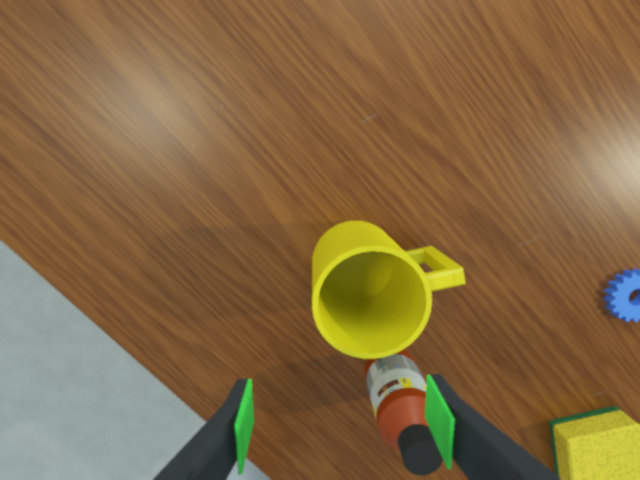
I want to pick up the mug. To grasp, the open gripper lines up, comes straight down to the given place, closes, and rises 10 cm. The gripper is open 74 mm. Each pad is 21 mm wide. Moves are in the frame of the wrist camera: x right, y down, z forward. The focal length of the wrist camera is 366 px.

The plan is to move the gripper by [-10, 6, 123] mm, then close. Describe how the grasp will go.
A finger hits the mug on the way in.

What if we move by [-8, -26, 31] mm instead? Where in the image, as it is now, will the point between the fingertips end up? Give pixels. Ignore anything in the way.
[321, 321]

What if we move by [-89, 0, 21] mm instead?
[153, 379]

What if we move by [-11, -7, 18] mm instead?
[313, 366]

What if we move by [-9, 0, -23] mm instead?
[318, 424]

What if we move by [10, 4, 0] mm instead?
[364, 406]

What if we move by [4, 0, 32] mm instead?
[344, 370]

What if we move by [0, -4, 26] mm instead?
[336, 368]
